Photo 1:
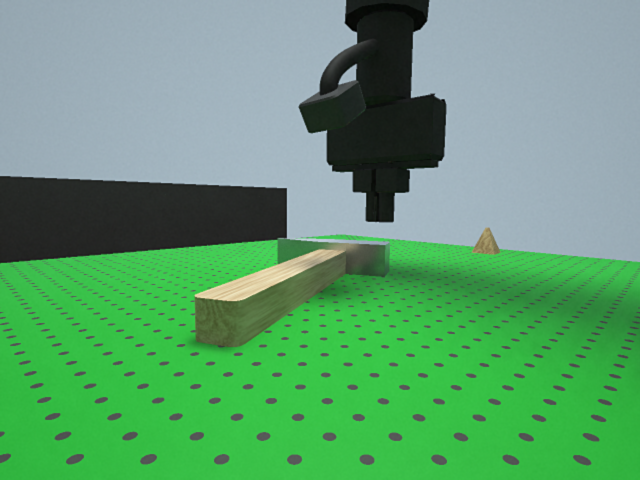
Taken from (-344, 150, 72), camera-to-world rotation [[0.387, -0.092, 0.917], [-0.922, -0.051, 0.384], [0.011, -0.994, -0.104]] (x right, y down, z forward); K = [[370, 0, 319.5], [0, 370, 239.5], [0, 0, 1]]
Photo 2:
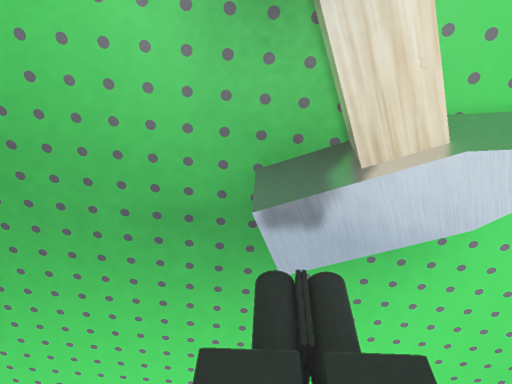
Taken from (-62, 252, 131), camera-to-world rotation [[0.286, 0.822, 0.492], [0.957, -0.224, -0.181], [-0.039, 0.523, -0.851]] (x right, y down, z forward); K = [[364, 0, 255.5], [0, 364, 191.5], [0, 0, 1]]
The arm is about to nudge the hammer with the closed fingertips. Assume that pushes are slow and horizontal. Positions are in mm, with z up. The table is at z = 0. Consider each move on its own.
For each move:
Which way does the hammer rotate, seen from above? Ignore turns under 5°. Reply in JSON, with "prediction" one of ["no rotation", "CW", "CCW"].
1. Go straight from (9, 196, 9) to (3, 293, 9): {"prediction": "no rotation"}
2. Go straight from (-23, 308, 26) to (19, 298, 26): {"prediction": "CW"}
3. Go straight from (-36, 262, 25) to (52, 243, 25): {"prediction": "CCW"}
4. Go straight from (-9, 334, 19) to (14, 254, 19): {"prediction": "no rotation"}
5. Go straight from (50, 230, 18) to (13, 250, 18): {"prediction": "CW"}
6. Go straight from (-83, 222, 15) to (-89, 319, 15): {"prediction": "CW"}
